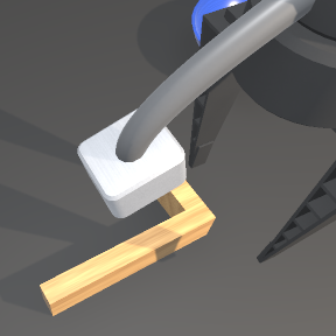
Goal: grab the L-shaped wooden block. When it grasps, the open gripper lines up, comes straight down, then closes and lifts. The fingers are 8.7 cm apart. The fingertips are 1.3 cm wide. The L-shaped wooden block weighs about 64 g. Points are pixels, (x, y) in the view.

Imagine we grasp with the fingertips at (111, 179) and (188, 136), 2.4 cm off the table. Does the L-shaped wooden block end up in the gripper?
Yes.
